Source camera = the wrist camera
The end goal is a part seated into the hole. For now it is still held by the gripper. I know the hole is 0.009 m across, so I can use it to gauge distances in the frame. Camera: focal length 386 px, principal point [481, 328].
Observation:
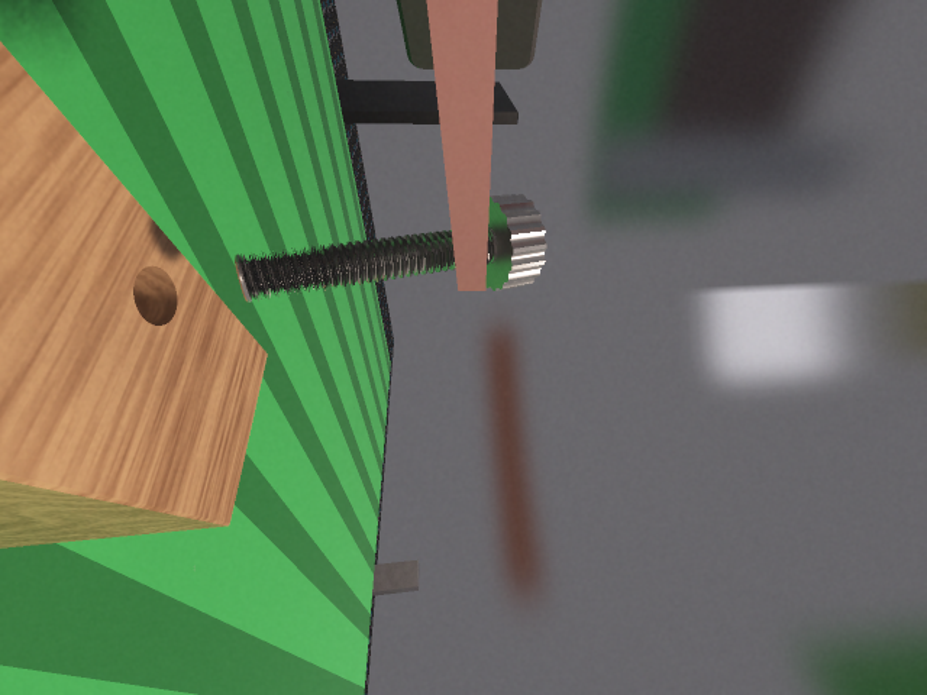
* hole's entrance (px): [157, 296]
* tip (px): [240, 278]
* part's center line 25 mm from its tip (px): [395, 257]
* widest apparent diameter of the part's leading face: 50 px
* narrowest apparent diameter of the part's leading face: 5 px
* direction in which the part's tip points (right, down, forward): [-0.88, 0.21, -0.42]
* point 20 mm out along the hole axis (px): [294, 290]
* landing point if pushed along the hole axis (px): [162, 281]
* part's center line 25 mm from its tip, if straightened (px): [401, 273]
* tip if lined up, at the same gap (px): [237, 292]
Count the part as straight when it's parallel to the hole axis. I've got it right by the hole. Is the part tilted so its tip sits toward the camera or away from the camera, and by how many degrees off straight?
Tip toward the camera, 20°
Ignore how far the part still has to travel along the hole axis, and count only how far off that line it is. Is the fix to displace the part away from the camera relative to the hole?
No
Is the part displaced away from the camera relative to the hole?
Yes
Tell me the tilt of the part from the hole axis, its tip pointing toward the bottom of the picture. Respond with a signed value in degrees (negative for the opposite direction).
7
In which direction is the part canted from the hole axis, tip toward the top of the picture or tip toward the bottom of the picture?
down
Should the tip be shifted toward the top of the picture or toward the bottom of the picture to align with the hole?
down
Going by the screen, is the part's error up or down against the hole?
The error is up on the screen.
